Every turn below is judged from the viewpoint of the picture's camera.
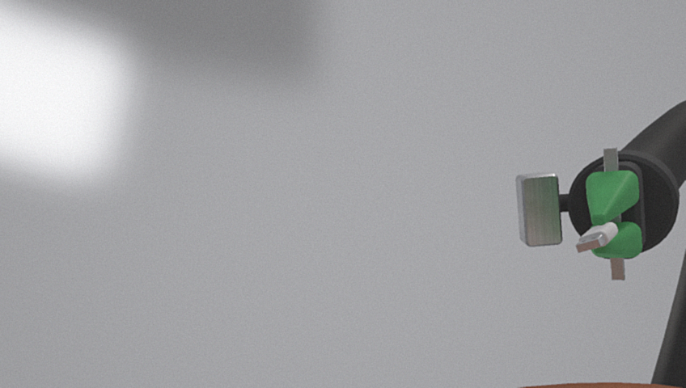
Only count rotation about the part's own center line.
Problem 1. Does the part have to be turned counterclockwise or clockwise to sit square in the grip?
Clockwise

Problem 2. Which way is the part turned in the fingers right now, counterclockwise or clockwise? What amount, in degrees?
17° counterclockwise
